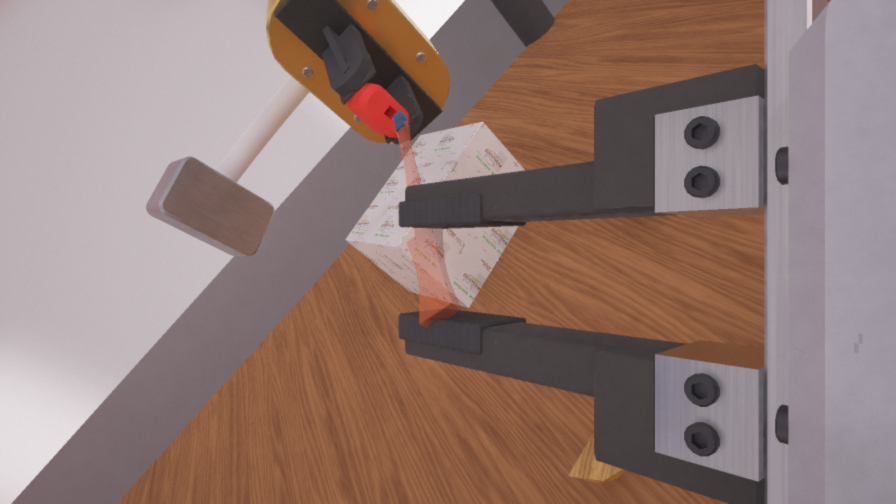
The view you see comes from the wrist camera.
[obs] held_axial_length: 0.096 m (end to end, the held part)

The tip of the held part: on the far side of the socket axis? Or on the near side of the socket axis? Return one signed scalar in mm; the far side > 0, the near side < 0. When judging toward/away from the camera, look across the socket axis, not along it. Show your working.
Leading end at [399, 116], socket at [390, 112]
Gap along the axis ≈ 14.3 mm
Pushed straight in, it lands at [383, 112]
Its miss has a component of 7.2 px to the near side
Scale that way ≈ 2.22 px/mm
Offset = 7.2 / 2.22 = 3.2 mm
Final answer: -3.2
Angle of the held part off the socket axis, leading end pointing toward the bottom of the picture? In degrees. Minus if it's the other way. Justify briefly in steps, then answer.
Leading end at [399, 116]
50 mm back along its center line: [417, 200]
If it were straight, that would be at [477, 134]
The difference has a component of 78.1 px toward the bottom of the picture
At about 3.25 px/mm, that's 78.1 / 3.25 = 24.0 mm
Its tail end leans asin(24.0 / 50) = 29° that way, so its leading end points toward the top of the picture
Final answer: -29
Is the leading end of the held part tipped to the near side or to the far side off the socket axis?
Far side
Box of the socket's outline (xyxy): [384, 105, 396, 120]
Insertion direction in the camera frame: [-0.53, -0.31, 0.79]
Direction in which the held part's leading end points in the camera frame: [-0.16, -0.71, 0.69]
